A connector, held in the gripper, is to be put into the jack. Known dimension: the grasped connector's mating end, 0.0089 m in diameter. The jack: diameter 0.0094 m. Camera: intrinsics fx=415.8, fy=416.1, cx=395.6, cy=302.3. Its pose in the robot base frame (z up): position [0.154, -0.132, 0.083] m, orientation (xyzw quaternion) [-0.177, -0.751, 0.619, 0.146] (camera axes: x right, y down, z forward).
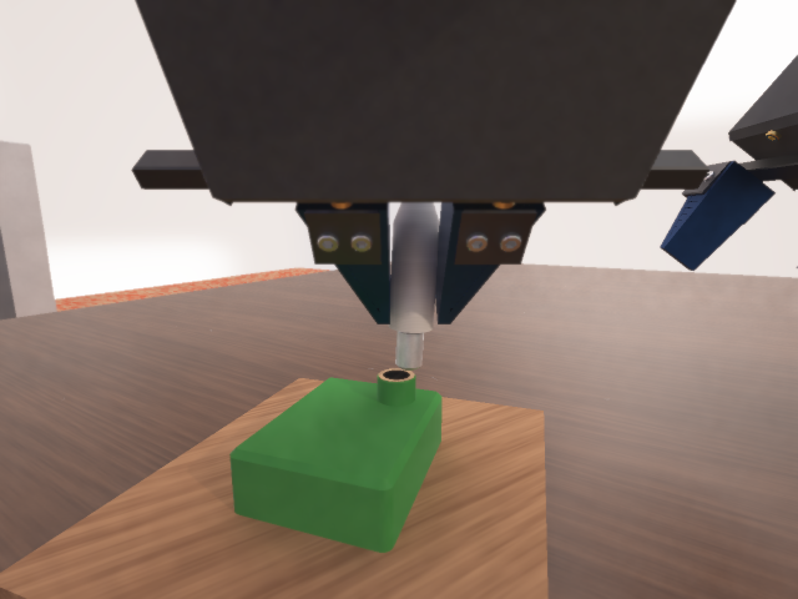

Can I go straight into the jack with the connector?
No. Swing the connector's top 3° left, pivoting on its bottom. Shift the connector 4.1 mm left and 2.7 mm away from the camera. Then slide it straight in.
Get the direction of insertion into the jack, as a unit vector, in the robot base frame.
[0.00, 0.00, -1.00]
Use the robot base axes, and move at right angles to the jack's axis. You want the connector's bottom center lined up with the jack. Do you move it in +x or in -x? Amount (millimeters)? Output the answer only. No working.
+x, 2.4 mm
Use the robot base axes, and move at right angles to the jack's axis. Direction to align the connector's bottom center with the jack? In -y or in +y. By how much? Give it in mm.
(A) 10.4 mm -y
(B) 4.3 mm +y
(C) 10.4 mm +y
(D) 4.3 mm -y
D
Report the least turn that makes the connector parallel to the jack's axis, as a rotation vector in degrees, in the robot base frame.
[2, 2, 0]
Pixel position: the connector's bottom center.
[408, 367]
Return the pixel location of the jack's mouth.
[396, 374]
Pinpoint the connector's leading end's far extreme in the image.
[408, 364]
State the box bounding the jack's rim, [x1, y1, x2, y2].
[382, 370, 410, 379]
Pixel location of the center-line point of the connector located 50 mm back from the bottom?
[417, 214]
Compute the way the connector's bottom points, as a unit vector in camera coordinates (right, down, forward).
[-0.05, 0.98, 0.21]
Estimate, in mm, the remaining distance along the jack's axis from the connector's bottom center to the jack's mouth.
3.7 mm
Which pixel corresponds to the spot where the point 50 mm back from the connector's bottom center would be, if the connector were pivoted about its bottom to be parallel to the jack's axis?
[409, 214]
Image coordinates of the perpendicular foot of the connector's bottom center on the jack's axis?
[396, 364]
